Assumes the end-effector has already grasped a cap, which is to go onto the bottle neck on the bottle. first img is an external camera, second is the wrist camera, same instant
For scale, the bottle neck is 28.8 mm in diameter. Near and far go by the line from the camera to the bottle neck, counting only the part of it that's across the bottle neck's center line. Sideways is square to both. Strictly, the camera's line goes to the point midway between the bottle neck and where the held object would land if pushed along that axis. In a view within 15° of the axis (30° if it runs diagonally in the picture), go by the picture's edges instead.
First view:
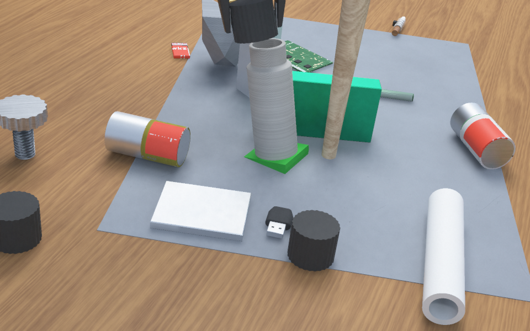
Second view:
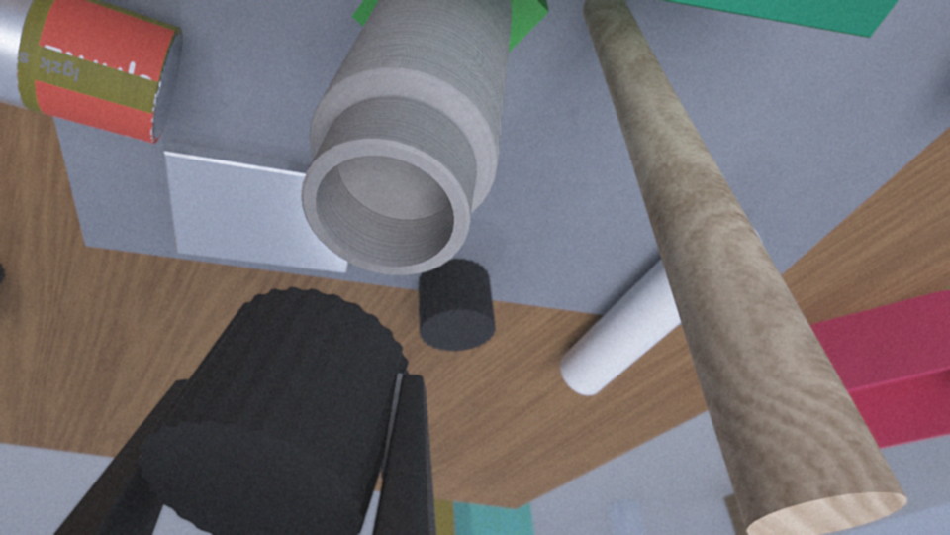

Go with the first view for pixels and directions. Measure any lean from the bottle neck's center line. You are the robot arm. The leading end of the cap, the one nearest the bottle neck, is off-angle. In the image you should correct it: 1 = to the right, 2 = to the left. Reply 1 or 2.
2
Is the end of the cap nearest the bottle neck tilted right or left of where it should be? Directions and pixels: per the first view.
right
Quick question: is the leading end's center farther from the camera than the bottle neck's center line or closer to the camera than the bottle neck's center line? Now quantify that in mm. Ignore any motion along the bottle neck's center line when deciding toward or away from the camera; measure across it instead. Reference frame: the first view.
Closer, 25 mm
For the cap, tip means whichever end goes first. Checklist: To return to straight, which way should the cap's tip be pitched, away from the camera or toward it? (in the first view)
The tip should be pitched 5.3° away from the camera.
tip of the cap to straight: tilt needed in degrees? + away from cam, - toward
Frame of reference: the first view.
+5.3°
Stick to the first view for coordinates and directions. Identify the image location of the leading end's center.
[256, 37]
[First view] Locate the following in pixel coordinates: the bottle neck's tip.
[267, 43]
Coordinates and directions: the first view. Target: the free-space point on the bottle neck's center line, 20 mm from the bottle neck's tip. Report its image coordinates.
[265, 18]
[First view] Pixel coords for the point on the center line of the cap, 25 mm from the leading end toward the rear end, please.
[250, 4]
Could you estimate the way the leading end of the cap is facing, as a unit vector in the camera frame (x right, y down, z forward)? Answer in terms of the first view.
[0.17, 0.92, 0.36]
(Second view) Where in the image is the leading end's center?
[320, 359]
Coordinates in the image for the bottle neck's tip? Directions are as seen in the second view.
[385, 215]
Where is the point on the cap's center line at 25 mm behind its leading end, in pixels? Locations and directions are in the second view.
[259, 480]
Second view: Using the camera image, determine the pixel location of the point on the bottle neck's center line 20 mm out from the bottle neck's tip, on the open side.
[358, 300]
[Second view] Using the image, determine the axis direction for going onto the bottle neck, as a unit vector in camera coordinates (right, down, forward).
[0.08, -0.68, 0.73]
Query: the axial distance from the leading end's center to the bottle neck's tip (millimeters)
13 mm
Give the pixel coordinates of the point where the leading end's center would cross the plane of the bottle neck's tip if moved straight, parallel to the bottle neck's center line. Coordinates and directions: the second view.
[338, 306]
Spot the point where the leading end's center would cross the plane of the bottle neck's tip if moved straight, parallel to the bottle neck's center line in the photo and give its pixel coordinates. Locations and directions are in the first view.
[257, 54]
